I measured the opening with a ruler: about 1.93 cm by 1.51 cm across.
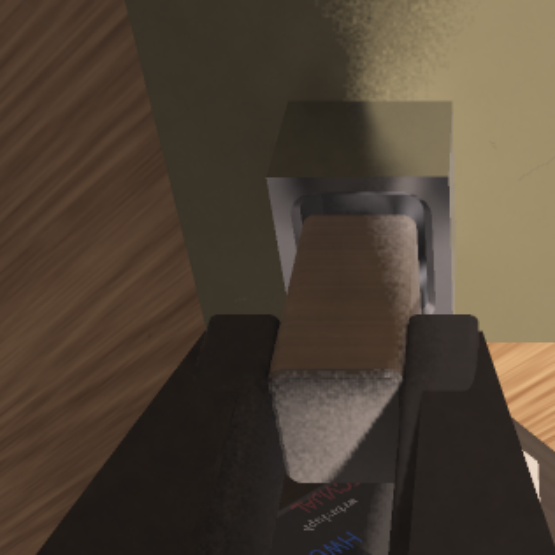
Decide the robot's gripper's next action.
It's lined up and straight, so guide it straight in.
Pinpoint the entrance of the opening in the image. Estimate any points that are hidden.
(365, 261)
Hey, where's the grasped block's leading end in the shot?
(364, 269)
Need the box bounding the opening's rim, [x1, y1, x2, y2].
[296, 199, 428, 317]
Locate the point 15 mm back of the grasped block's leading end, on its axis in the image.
(352, 354)
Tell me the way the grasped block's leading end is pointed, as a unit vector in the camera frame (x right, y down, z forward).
[0.00, -0.65, 0.76]
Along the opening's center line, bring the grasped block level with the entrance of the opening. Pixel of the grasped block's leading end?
(365, 260)
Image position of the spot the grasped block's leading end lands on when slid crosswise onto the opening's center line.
(364, 270)
